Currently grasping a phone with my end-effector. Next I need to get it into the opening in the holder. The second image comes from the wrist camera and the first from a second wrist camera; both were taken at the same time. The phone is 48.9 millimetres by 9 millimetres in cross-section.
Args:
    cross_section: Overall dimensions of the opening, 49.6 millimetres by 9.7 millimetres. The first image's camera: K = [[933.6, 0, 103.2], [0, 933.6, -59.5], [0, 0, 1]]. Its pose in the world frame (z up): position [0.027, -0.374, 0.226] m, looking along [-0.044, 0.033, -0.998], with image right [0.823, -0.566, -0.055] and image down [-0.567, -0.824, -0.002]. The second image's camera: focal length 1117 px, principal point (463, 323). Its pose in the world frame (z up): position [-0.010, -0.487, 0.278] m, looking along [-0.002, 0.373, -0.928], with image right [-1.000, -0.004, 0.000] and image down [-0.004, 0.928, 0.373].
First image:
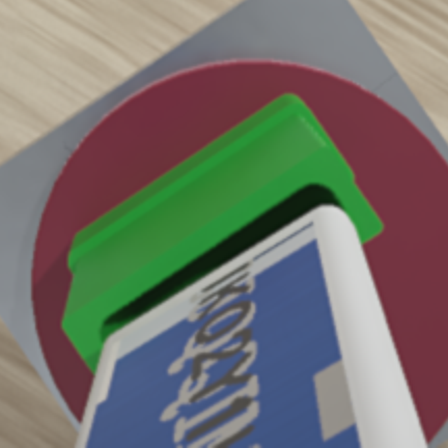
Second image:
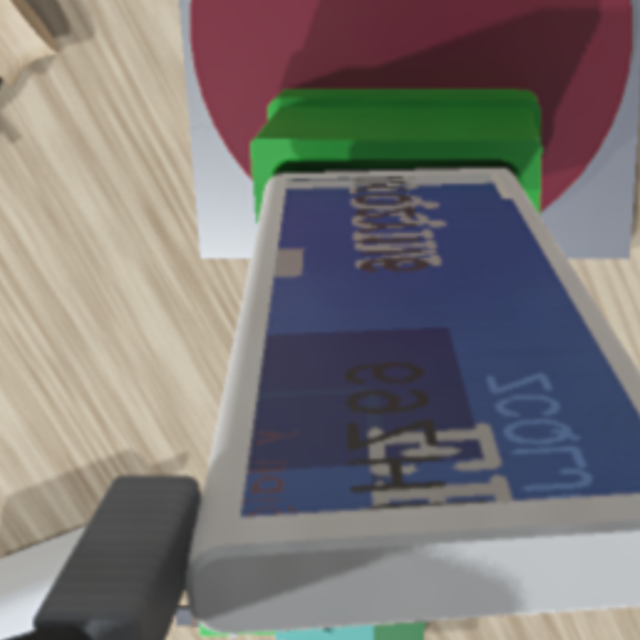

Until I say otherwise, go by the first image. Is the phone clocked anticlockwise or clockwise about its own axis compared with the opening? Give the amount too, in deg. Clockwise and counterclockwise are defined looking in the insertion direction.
0°
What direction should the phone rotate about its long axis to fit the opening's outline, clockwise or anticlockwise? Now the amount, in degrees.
0°
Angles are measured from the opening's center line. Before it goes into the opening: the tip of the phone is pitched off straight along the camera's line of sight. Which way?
Toward the lens
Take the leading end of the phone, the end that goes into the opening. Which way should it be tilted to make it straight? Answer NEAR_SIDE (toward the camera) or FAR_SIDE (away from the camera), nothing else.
FAR_SIDE
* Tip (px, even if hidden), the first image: (227, 293)
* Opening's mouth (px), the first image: (220, 276)
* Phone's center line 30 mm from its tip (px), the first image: (224, 389)
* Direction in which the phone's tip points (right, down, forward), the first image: [0.14, -0.07, 0.99]
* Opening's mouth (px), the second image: (396, 184)
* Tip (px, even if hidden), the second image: (392, 193)
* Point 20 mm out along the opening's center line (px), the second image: (390, 212)
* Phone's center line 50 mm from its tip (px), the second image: (410, 276)
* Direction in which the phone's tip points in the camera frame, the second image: [-0.11, -0.36, 0.92]
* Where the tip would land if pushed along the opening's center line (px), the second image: (394, 182)
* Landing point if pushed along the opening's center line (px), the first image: (223, 276)
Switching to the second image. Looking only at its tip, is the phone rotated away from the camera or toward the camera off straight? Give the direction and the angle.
Away from the camera, 2°
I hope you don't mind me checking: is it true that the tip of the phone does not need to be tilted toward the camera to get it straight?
No
